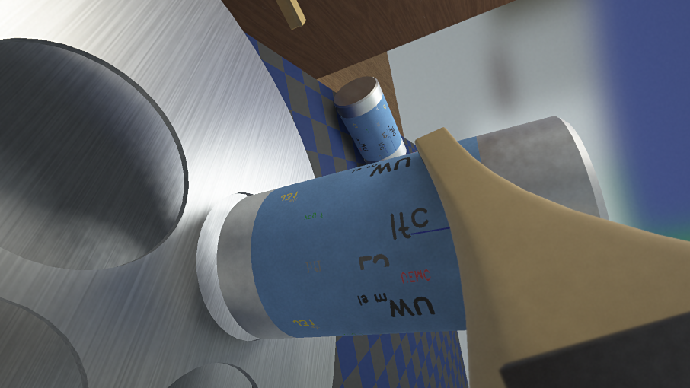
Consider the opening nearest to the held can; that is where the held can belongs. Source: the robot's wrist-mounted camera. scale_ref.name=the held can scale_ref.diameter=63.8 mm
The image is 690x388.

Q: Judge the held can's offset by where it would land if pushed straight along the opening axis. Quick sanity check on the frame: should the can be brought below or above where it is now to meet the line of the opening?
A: Above

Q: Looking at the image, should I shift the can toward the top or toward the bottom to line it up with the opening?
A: Shift it toward the top of the image.

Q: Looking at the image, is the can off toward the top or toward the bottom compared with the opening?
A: It's off toward the bottom of the image.

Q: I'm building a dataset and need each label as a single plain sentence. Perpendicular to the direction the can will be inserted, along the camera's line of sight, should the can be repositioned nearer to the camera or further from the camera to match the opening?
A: It should be repositioned further from the camera.

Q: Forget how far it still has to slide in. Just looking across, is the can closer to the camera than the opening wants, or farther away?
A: closer

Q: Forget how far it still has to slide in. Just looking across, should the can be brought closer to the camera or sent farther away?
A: farther away
